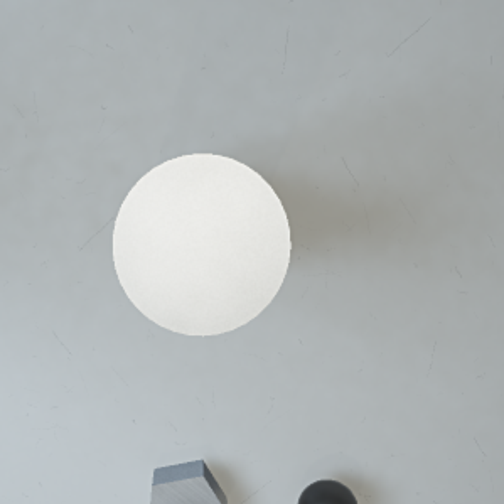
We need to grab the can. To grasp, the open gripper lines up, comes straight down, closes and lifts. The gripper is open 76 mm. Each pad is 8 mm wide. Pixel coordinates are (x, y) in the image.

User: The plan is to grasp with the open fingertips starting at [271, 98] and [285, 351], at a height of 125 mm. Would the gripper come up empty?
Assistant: Yes
